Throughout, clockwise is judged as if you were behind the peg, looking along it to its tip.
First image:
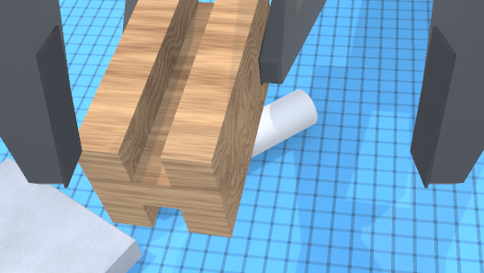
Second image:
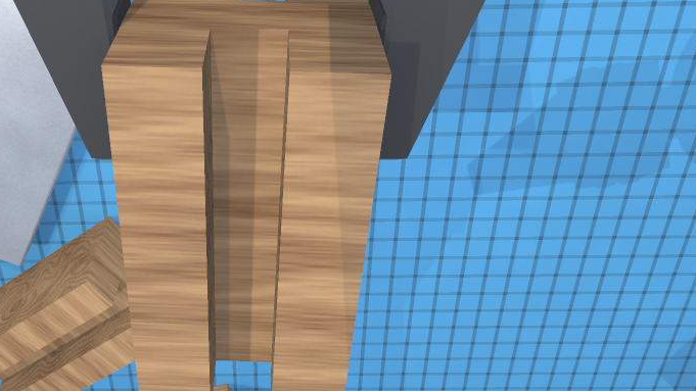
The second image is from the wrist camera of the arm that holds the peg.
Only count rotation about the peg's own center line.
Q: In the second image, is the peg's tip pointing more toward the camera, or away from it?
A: away

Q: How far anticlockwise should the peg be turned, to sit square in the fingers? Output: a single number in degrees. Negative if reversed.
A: 2
